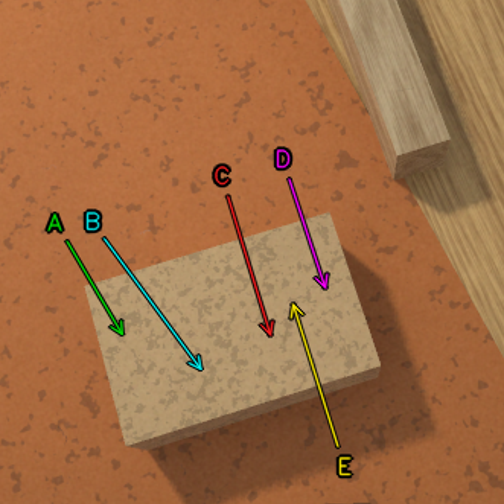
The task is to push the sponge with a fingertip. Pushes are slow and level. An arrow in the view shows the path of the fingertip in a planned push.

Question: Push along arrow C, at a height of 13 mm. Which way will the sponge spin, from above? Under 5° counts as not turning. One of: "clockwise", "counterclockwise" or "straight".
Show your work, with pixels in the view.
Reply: The push goes from (227, 196) to (270, 334).
In the view, it goes mostly down.
The center of mass is at (236, 333).
The push's line passes right of the center of mass.
Pushing down, right of the center of mass, turns it clockwise.
Answer: clockwise
